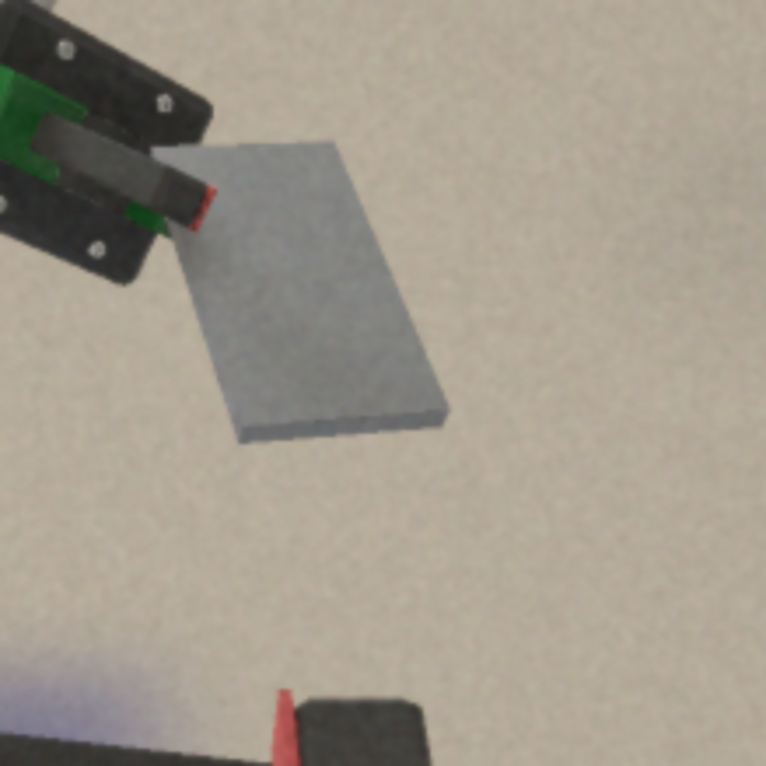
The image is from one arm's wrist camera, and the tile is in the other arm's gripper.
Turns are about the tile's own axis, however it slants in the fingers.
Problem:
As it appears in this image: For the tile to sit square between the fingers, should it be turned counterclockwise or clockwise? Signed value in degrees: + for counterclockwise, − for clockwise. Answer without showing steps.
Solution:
-30

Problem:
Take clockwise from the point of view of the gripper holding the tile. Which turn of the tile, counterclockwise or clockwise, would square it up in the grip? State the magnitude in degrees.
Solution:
Counterclockwise, 30 deg
